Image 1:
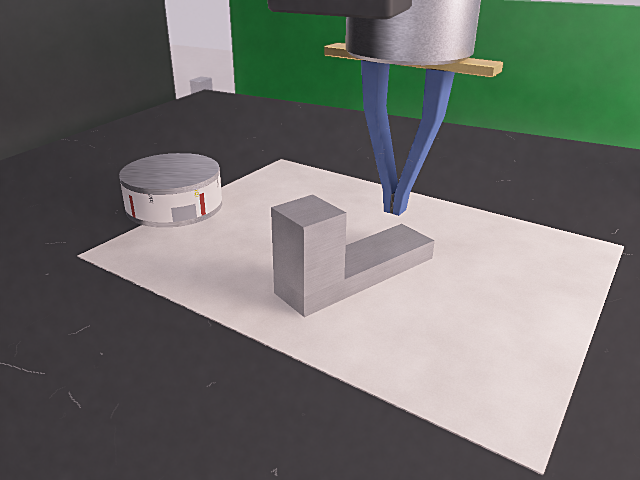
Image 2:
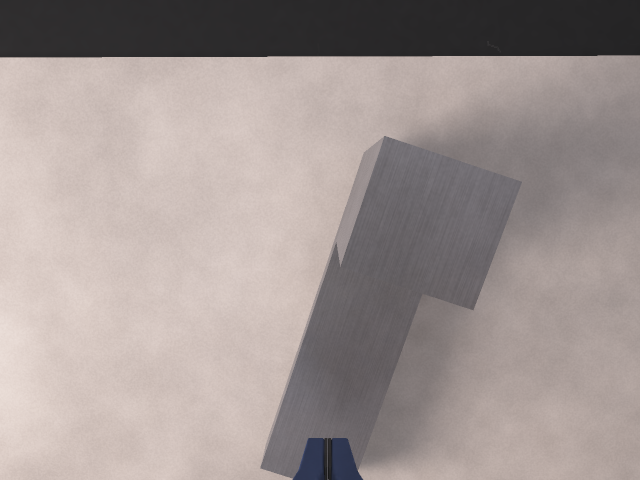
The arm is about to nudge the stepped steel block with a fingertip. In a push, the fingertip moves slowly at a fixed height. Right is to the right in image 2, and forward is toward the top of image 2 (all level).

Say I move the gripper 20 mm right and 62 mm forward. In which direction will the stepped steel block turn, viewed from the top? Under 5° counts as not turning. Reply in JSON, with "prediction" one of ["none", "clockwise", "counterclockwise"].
{"prediction": "none"}

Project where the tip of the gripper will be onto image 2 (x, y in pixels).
(397, 259)

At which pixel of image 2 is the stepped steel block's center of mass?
(378, 281)
